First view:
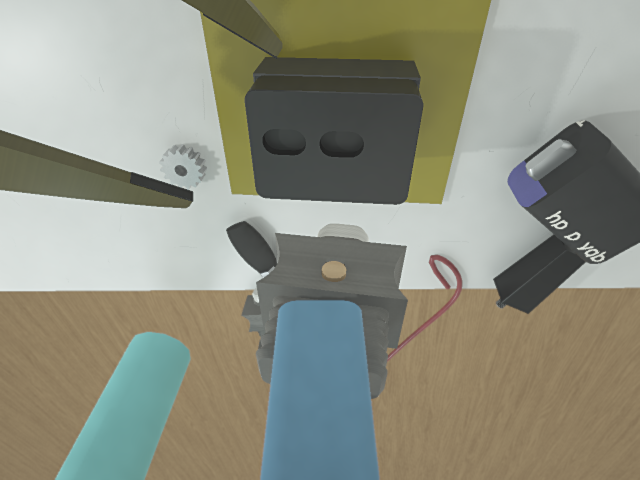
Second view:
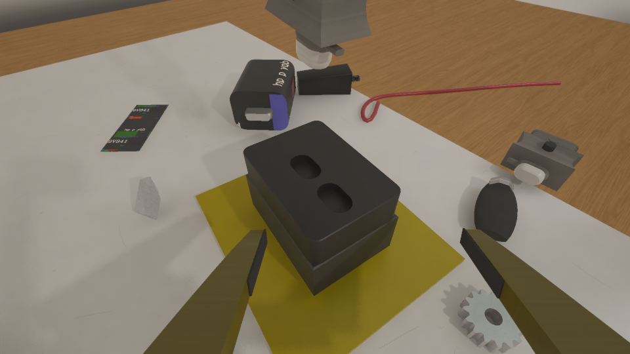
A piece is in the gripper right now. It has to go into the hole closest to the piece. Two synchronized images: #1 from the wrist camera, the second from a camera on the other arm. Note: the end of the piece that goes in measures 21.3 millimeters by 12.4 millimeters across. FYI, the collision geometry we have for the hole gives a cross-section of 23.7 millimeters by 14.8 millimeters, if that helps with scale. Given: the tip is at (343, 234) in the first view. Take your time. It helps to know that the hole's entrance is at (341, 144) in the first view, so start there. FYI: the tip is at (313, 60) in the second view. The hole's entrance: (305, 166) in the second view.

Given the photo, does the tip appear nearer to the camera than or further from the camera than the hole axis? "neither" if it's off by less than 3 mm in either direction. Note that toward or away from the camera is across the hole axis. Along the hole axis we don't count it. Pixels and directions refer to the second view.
Further
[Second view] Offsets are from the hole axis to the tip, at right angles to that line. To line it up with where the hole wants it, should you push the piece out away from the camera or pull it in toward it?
Pull in
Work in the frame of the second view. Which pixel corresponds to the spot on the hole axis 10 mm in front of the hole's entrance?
(304, 154)
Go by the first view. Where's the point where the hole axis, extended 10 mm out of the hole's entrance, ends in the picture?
(340, 153)
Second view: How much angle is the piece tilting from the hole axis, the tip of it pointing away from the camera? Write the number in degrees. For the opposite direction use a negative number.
3
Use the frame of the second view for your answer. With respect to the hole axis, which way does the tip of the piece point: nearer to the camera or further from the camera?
Further
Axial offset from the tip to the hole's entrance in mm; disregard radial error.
64.1 mm
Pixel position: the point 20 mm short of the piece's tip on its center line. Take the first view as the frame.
(338, 267)
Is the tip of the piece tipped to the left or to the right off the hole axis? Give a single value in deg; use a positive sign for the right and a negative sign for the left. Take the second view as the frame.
-3
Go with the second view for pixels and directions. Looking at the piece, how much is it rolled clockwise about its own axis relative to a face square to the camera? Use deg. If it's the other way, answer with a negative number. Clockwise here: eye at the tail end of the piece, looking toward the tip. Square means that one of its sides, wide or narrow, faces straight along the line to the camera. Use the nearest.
-35
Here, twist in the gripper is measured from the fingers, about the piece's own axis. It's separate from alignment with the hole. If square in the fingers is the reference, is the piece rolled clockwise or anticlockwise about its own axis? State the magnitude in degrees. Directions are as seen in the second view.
0°
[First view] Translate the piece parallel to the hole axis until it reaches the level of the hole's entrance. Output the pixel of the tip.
(348, 161)
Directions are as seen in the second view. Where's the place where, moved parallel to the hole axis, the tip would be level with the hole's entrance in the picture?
(314, 157)
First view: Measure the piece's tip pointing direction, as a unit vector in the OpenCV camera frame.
[0.16, -0.65, 0.75]
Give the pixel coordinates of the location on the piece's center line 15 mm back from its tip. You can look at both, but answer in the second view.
(314, 29)
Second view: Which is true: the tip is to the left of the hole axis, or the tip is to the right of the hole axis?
Right
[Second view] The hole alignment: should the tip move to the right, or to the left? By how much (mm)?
6.1 mm left
